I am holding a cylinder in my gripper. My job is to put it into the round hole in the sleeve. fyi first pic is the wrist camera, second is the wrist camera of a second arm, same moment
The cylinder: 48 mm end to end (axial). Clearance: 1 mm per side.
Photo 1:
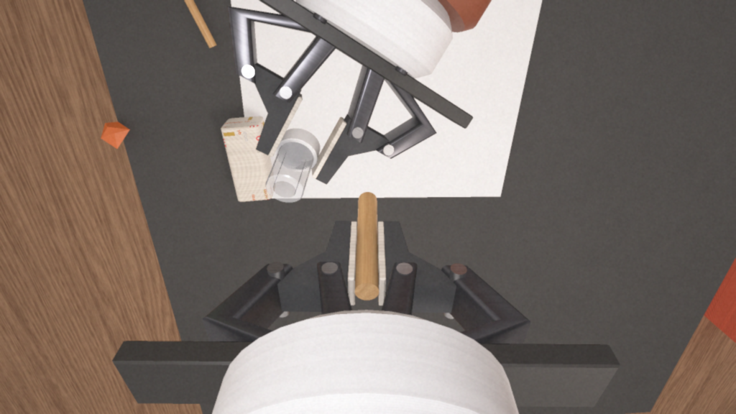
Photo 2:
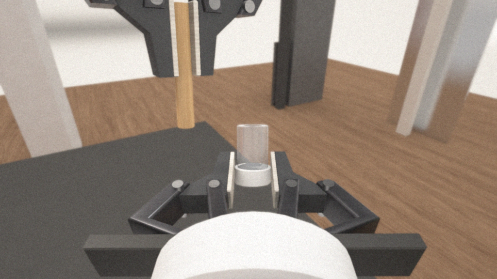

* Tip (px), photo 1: [367, 199]
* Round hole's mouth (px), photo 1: [284, 189]
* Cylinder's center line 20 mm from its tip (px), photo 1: [367, 231]
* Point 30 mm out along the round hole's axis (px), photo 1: [263, 250]
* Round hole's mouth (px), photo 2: [252, 125]
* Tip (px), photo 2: [186, 126]
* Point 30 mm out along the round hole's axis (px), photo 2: [252, 62]
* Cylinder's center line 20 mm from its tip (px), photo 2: [183, 79]
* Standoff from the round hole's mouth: 0.9 mm
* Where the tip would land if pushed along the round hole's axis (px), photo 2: [186, 128]
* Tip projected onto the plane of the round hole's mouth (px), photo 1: [367, 197]

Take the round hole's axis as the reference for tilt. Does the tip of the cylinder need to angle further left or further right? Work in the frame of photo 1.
Further right

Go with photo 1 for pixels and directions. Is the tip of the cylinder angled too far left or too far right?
Too far left

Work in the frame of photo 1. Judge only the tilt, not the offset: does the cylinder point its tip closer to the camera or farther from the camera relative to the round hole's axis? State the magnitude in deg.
12° farther

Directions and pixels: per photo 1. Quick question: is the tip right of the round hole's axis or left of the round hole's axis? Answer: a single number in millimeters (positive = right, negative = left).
+32.3

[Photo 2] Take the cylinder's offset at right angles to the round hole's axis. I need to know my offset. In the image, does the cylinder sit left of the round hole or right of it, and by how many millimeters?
Left of it, 30.4 mm

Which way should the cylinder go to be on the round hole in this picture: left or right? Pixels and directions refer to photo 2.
right

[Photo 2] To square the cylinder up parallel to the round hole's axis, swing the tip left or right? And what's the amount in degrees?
0°
